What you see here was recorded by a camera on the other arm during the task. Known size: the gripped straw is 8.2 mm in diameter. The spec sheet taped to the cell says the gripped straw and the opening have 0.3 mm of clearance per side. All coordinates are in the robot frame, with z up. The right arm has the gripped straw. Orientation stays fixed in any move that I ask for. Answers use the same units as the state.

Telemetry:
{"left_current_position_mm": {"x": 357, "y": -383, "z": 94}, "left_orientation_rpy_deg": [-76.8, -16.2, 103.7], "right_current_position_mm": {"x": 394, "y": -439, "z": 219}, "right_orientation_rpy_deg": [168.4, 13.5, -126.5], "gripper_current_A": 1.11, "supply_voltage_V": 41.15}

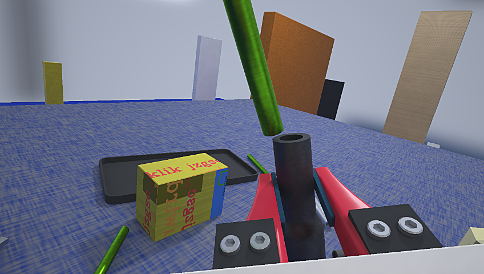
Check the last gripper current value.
1.11 A
